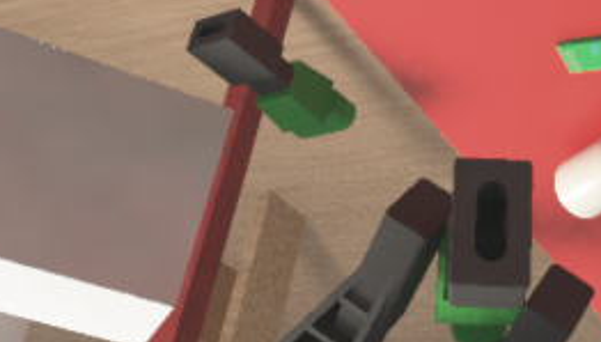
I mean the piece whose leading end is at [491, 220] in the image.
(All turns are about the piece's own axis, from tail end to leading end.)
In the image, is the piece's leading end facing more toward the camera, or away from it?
toward
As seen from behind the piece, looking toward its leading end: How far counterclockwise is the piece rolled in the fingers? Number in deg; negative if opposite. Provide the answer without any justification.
-31
